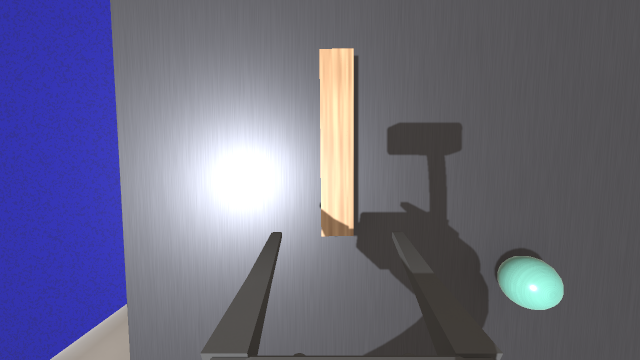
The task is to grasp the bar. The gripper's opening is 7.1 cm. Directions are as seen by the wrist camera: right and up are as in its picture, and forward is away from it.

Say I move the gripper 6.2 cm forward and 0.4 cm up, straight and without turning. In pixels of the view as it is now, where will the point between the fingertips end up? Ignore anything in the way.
[332, 213]

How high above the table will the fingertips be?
2.6 cm

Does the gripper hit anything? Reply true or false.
false

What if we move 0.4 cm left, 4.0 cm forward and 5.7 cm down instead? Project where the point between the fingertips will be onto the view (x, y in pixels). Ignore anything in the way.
[328, 292]

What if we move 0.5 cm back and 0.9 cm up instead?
[337, 221]

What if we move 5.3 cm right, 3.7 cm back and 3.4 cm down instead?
[451, 319]

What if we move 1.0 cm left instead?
[320, 234]
